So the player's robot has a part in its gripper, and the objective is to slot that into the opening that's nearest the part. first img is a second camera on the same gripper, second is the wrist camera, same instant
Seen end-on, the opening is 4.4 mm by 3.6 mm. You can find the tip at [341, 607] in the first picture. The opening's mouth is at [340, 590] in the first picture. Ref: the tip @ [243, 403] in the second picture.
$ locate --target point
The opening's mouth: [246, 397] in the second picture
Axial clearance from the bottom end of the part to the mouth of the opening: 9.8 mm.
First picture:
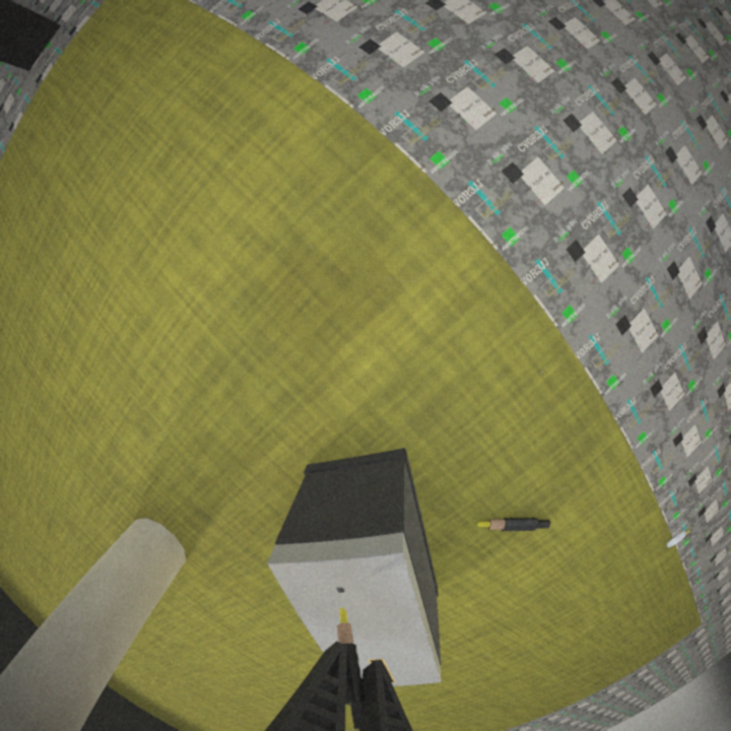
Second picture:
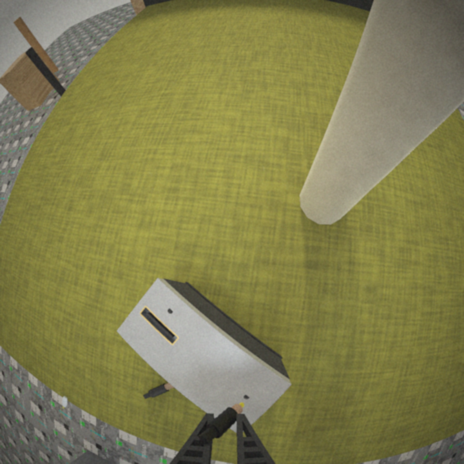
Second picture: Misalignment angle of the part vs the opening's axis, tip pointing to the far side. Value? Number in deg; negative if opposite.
0
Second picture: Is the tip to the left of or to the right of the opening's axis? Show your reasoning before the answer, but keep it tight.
Tip at [243, 403], opening at [246, 397]
Gap along the axis ≈ 9.8 mm
Pushed straight in, it lands at [243, 397]
Its miss has a component of 2.6 px left
Scale that way ≈ 1.36 px/mm
Offset = 2.6 / 1.36 = 1.9 mm
Answer: left
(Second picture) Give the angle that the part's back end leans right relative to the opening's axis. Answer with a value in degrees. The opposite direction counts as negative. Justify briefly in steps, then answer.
Tip at [243, 403]
50 mm back along its center line: [207, 436]
If it were straight, that would be at [238, 442]
The difference has a component of 31.5 px left
At about 1.96 px/mm, that's 31.5 / 1.96 = 16.1 mm
Its back end leans asin(16.1 / 50) = 19° that way, so its tip points right
Answer: -19
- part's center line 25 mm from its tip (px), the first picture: [349, 660]
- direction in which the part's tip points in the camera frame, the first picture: [-0.15, -0.47, 0.87]
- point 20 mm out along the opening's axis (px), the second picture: [245, 409]
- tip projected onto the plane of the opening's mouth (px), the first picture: [344, 591]
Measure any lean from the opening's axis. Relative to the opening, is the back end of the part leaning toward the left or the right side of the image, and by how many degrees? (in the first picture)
Toward the right side, 16 degrees
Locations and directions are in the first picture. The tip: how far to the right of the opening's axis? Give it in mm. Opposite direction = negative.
2.1
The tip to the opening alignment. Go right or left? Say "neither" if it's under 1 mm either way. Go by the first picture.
left
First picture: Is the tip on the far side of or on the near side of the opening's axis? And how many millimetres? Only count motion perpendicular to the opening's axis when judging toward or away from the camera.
0.3 mm to the far side
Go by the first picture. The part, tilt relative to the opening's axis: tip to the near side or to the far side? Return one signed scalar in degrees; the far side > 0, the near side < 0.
-10
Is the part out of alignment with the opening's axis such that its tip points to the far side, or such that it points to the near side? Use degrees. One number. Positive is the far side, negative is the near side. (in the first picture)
-10
